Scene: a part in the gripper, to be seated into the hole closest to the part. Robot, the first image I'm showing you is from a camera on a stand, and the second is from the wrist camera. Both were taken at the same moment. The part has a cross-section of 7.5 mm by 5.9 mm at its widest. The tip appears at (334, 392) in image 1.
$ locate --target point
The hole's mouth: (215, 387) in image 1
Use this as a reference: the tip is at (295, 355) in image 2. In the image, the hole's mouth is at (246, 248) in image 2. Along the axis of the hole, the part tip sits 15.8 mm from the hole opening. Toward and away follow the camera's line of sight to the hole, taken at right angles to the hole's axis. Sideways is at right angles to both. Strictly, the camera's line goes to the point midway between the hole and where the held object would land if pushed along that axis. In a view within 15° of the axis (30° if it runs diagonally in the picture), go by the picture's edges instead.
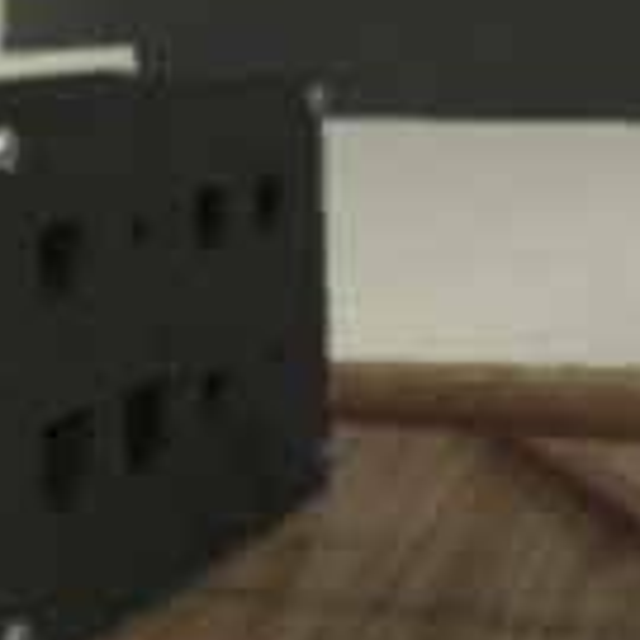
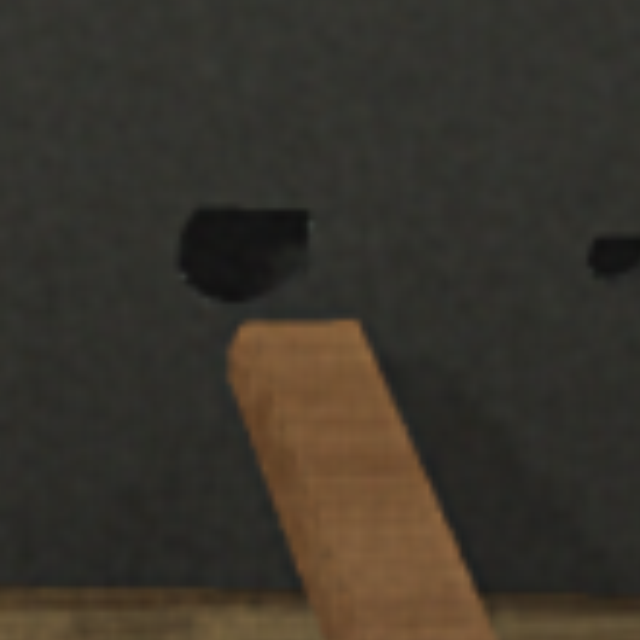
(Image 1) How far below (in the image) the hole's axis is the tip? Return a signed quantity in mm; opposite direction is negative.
0
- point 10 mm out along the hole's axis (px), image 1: (290, 392)
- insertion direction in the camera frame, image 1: [-0.89, 0.03, 0.46]
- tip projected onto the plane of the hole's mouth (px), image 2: (248, 243)
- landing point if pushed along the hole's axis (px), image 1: (215, 385)
